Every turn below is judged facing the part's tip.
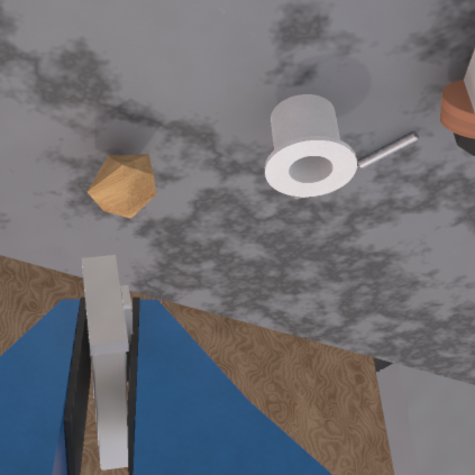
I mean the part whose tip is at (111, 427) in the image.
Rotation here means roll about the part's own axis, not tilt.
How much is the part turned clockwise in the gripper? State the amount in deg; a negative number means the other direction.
8
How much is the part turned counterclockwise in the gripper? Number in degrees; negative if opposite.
-8
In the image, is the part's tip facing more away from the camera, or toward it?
Away
